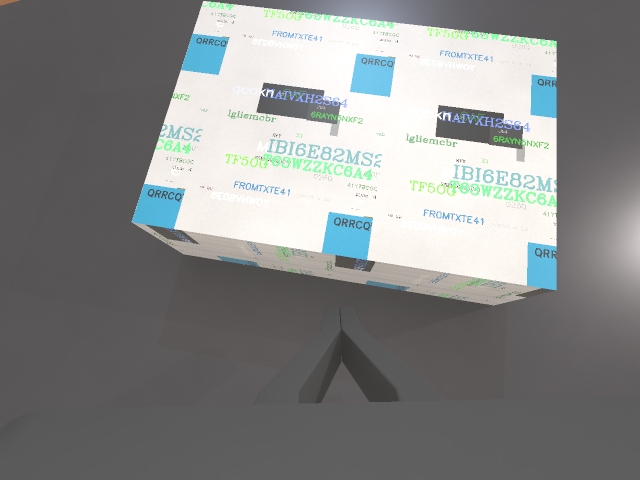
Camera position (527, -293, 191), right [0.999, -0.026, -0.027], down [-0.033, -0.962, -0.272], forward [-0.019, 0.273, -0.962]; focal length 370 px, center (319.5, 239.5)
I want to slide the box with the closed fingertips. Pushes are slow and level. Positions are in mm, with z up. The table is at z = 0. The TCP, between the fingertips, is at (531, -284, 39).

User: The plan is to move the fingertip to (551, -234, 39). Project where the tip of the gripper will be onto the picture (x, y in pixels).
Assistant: (379, 202)

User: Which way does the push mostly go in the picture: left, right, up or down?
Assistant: up

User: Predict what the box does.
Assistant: It slides, and turns counterclockwise by about 10° (seen from above).

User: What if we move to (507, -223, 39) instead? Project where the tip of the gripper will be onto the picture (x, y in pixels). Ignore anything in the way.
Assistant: (278, 183)

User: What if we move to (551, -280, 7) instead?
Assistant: (378, 314)
